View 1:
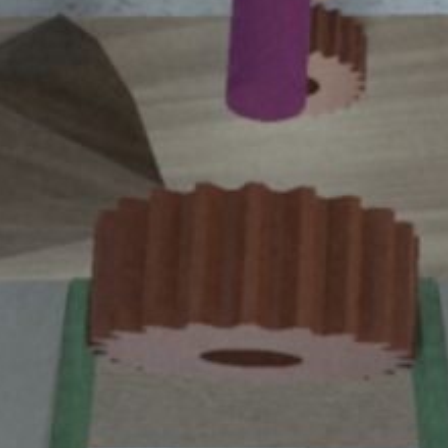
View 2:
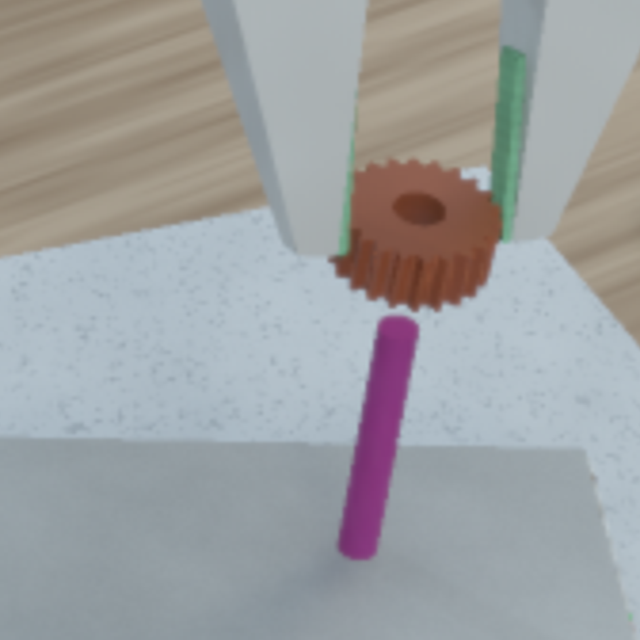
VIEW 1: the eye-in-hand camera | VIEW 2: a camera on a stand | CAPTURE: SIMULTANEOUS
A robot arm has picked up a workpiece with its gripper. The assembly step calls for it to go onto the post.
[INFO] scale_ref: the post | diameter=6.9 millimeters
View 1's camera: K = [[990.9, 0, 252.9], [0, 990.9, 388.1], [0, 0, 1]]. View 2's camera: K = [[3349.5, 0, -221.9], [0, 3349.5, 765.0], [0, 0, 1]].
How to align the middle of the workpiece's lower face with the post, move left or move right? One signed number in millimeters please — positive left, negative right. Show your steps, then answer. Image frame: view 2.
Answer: Leading end at (407, 259), post at (398, 327)
Gap along the axis ≈ 12.5 mm
Pushed straight on, it lands at (395, 323)
Its miss has a component of 3.3 px left
Scale that way ≈ 6.34 px/mm
Offset = 3.3 / 6.34 = 0.5 mm
Answer: -0.5
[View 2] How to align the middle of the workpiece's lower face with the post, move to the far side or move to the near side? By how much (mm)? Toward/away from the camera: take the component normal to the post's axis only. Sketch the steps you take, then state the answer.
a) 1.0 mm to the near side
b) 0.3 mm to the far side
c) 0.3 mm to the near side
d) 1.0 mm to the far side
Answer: View 2: leading end at (407, 259), post at (398, 327)
View 1: leading end at (256, 238), post at (265, 102)
Let g be the gap along the axis, d the offset away from view 2's camera, and s the offset to the right in view 2
s ≈ -0.5 mm
In view 2 it looks 10.7 mm out along the axis: 0.81 g + 0.59 d = 10.7
In view 1 it looks 10.5 mm out along the axis: 0.88 g - 0.42 d + 0.21 s = 10.5
Solving: g = 12.5 mm, d = 1.0 mm
Answer: a
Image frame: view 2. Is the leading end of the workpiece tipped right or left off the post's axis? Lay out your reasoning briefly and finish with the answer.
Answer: Leading end at (407, 259)
10 mm back along its center line: (419, 208)
If it were straight, that would be at (417, 206)
The difference has a component of 2.5 px right
At about 6.53 px/mm, that's 2.5 / 6.53 = 0.4 mm
Its tail end leans asin(0.4 / 10) = 2° that way, so its leading end points left
Answer: Left
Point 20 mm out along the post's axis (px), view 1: (251, 331)
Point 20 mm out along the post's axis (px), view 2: (417, 223)
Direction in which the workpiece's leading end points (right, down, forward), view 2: [-0.05, 0.67, 0.74]
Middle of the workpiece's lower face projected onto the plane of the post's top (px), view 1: (265, 96)
